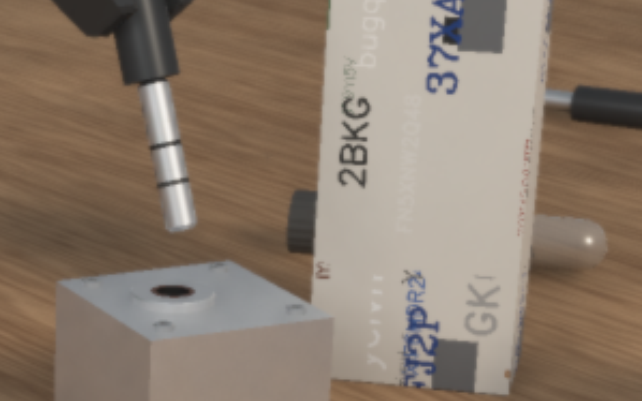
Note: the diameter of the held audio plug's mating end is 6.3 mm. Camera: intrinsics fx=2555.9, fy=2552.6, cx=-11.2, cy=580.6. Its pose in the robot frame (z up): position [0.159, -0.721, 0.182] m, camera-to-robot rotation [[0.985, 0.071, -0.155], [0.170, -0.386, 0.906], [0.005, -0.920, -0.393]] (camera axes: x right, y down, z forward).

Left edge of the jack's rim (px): (155, 290)
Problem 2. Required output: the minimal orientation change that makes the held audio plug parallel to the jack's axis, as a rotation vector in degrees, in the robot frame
[13, 15, 0]
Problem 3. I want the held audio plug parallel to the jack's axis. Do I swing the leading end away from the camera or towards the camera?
Away
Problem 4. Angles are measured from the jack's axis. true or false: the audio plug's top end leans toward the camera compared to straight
false
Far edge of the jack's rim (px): (173, 286)
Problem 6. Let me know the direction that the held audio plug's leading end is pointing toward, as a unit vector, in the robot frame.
[0.26, -0.22, -0.94]
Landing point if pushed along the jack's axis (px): (180, 292)
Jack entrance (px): (172, 291)
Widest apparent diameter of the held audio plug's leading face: 22 px
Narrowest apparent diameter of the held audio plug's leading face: 0 px
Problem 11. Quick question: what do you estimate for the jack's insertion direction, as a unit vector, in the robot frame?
[0.00, 0.00, -1.00]
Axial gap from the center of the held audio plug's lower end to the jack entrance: 12.8 mm
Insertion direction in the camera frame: [0.00, 0.92, 0.39]
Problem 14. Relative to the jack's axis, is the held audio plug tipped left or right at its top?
Left
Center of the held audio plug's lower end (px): (182, 230)
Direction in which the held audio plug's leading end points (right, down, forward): [0.21, 0.97, 0.13]
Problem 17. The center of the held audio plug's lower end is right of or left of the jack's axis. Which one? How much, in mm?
1.5 mm right
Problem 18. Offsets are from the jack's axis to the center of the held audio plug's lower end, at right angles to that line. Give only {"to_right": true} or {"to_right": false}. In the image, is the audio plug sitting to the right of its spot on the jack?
{"to_right": true}
